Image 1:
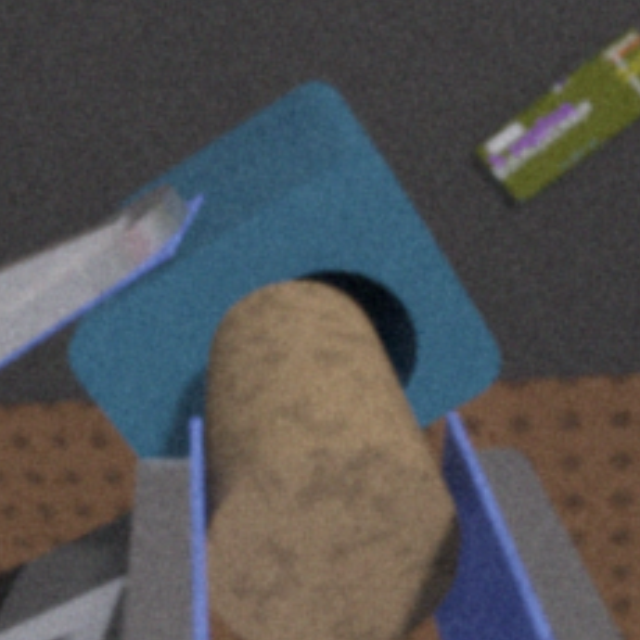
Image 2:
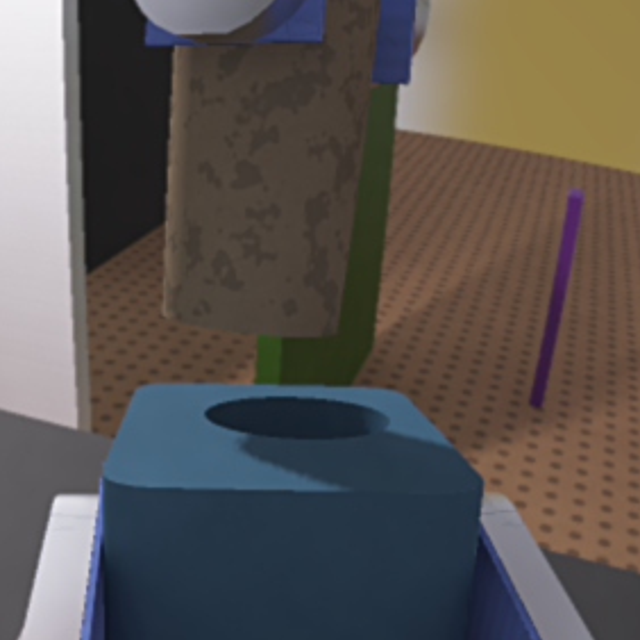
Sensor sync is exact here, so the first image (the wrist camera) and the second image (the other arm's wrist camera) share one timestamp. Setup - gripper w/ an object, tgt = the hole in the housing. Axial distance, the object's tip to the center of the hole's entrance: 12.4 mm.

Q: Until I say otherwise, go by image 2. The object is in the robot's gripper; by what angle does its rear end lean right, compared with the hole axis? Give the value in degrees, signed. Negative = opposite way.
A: +4

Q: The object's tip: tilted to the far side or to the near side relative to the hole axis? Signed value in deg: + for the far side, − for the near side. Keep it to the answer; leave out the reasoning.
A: 0

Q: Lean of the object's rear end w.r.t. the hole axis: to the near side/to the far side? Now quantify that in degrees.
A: 0°

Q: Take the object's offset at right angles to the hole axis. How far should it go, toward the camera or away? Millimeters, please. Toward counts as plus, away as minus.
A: -3.5 mm

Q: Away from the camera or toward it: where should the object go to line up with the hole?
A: Away from it
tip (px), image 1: (293, 360)
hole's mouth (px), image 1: (331, 352)
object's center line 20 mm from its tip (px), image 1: (309, 439)
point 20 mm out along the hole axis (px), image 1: (346, 413)
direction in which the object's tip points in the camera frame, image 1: [-0.01, -0.44, 0.90]
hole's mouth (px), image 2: (297, 415)
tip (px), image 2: (249, 321)
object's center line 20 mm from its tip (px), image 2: (264, 158)
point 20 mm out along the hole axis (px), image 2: (303, 259)
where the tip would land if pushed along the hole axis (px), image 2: (246, 420)
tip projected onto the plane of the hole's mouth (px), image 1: (287, 326)

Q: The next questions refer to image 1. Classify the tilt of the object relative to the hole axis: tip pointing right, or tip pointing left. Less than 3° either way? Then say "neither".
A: neither

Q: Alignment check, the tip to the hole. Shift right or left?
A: right
